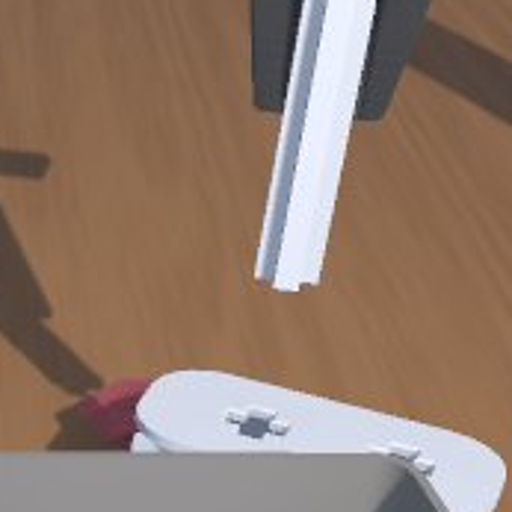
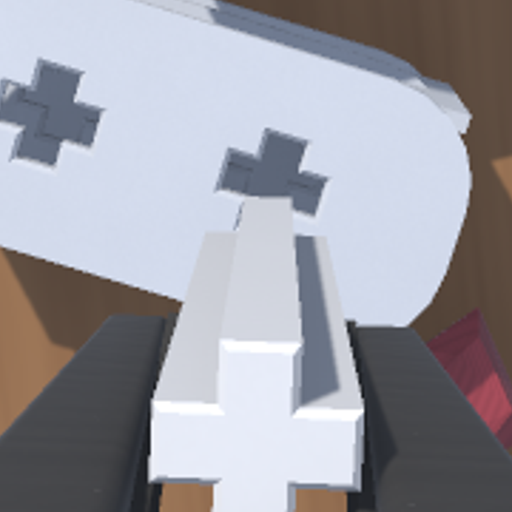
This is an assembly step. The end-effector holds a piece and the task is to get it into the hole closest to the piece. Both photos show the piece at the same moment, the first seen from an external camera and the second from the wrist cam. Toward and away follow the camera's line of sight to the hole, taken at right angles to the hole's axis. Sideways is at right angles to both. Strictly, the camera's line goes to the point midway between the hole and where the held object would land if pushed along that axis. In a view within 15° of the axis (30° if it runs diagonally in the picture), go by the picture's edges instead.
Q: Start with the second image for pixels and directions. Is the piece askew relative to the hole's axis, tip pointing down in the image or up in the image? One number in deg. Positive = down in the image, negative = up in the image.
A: +5
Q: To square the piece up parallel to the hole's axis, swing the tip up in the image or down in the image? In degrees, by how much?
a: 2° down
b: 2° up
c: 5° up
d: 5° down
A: c
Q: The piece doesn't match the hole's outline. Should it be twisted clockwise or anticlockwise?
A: clockwise
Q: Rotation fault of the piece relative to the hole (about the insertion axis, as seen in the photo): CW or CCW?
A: CCW
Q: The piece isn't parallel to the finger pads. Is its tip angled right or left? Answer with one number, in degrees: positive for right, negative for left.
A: 0
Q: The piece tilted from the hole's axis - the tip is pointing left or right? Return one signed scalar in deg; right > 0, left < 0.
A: -1
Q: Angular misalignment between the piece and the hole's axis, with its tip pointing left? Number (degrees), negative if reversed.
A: +1
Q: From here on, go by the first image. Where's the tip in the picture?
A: [285, 276]
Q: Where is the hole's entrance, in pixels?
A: [255, 421]
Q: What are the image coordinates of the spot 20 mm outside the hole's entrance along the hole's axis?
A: [269, 354]
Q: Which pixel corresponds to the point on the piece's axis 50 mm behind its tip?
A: [321, 91]
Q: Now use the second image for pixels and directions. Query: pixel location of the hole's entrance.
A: [273, 186]
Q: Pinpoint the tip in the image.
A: [264, 256]
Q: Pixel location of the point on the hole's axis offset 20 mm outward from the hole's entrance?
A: [269, 215]
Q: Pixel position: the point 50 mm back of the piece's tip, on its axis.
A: [260, 347]
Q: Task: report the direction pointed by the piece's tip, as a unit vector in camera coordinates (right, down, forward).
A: [0.00, -0.08, 1.00]
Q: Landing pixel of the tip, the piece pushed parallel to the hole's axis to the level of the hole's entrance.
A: [272, 186]
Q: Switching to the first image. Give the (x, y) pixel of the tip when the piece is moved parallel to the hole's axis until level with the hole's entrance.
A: [255, 421]
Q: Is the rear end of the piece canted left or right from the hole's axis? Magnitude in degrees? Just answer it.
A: left, 1°
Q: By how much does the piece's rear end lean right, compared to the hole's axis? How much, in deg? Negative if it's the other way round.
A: -1
